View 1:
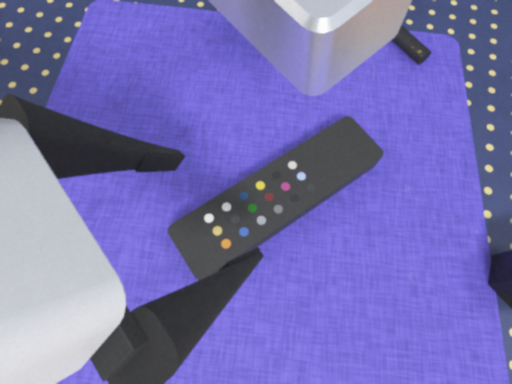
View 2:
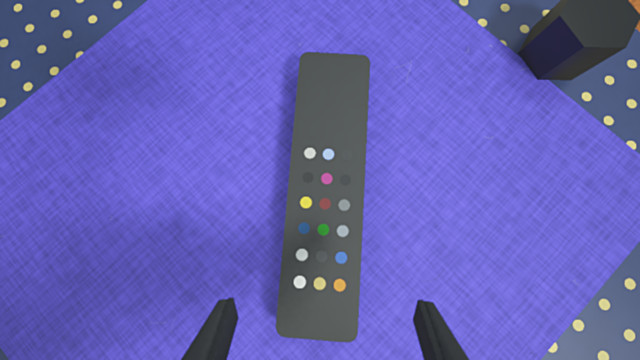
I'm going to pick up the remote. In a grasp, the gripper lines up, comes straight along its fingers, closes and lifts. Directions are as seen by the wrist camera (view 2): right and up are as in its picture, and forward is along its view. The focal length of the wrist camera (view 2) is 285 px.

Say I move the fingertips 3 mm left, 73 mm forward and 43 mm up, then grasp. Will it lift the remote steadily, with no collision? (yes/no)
yes

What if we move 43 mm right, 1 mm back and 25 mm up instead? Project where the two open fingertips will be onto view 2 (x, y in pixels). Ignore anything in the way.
(344, 245) and (525, 247)

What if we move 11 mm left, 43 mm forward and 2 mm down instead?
(239, 275) and (367, 276)

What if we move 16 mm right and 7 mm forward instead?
(279, 299) and (446, 301)
